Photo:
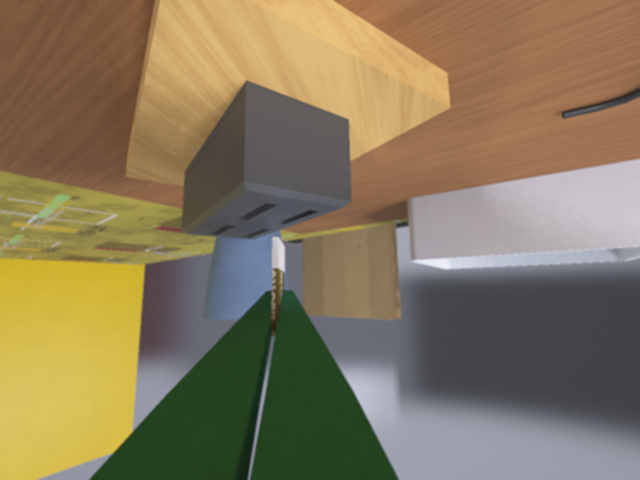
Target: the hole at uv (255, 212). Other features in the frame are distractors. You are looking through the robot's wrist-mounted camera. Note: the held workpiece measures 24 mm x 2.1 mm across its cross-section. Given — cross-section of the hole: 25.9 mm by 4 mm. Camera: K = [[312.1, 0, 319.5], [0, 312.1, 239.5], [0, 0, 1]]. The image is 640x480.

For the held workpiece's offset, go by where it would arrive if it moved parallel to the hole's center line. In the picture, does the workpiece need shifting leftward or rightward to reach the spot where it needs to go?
It needs shifting leftward.

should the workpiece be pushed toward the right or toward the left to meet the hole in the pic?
toward the left

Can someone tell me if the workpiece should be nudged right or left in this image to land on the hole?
It should be nudged left.

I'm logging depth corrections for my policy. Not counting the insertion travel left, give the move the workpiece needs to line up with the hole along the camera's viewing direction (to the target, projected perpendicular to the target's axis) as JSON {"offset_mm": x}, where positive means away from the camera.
{"offset_mm": -9}

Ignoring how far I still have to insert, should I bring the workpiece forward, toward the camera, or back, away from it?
I should bring it forward.

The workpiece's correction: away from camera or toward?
Toward the camera.
